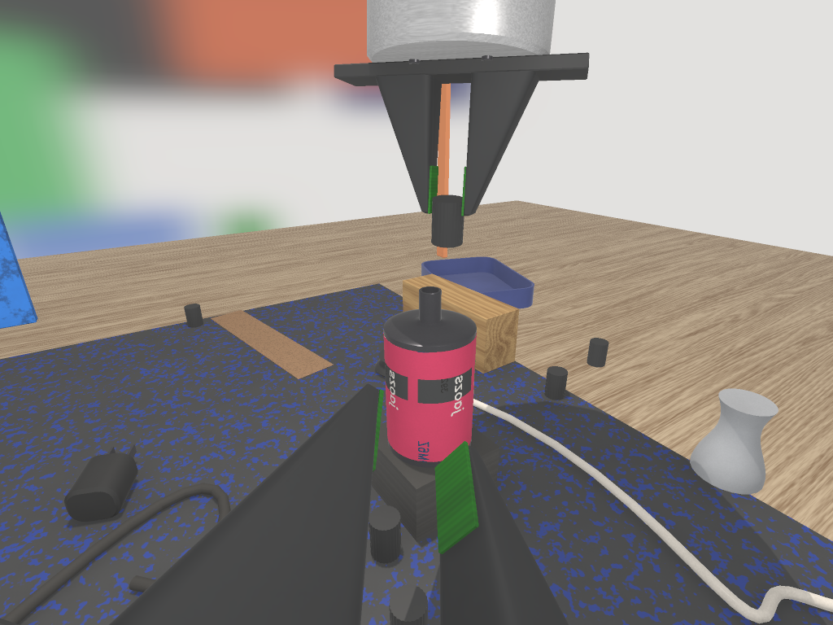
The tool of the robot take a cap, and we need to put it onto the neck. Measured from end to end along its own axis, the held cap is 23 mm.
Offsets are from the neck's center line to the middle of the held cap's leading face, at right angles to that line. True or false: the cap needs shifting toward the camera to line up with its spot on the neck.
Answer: True
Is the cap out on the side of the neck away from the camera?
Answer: Yes
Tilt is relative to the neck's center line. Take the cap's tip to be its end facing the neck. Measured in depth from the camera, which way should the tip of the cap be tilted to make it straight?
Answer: Toward the camera
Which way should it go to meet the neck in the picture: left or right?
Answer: Left
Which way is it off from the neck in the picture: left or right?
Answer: Right
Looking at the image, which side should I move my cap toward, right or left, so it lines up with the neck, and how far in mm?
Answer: Left, 8.5 mm
